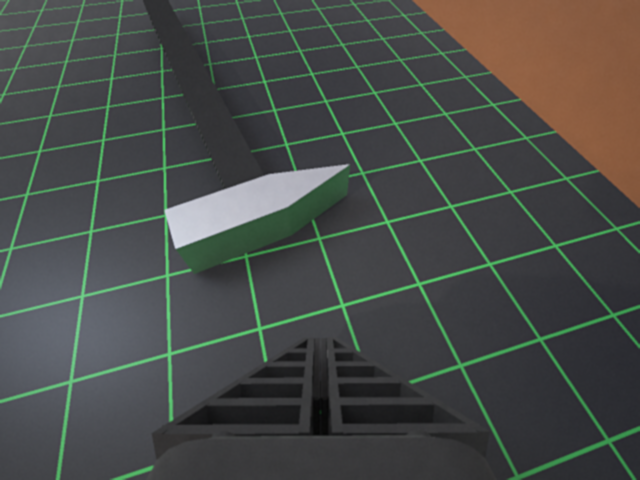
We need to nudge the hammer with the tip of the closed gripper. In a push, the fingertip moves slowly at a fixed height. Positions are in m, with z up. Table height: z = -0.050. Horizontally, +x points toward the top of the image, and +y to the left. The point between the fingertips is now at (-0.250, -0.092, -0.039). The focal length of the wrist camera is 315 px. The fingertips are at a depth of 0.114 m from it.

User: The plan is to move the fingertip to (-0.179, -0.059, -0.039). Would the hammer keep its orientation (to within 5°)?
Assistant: Yes.
